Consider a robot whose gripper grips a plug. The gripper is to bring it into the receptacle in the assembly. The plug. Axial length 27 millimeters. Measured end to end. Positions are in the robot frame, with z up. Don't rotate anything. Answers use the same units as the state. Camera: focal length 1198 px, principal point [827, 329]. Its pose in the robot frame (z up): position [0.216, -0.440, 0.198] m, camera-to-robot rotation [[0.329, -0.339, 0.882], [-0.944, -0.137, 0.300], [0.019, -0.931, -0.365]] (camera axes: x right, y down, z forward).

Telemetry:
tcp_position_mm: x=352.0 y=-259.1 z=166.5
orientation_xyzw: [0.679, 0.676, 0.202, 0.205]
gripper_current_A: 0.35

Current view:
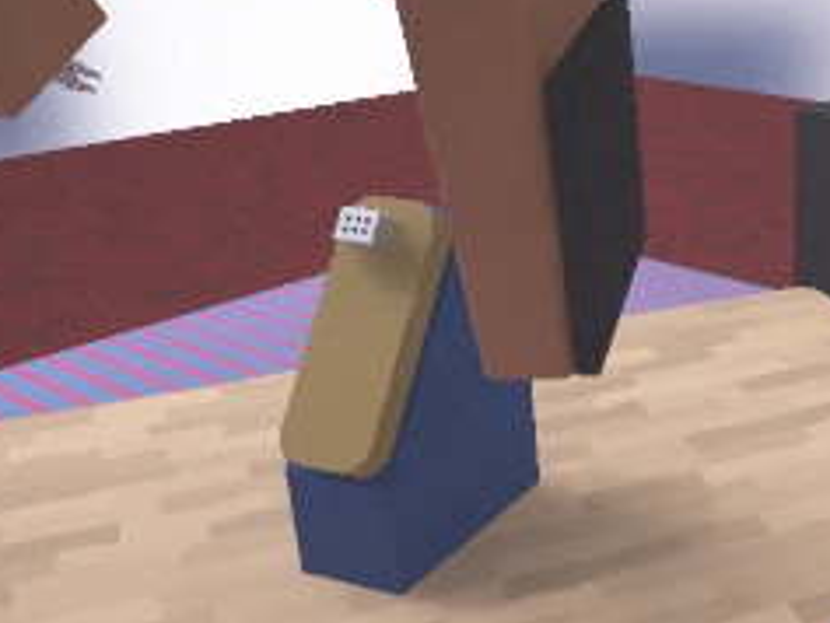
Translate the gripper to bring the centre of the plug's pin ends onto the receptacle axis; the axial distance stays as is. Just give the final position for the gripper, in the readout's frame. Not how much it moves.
x=352.0 y=-259.2 z=166.6

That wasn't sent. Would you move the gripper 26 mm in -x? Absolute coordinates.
x=326.0 y=-259.1 z=166.5
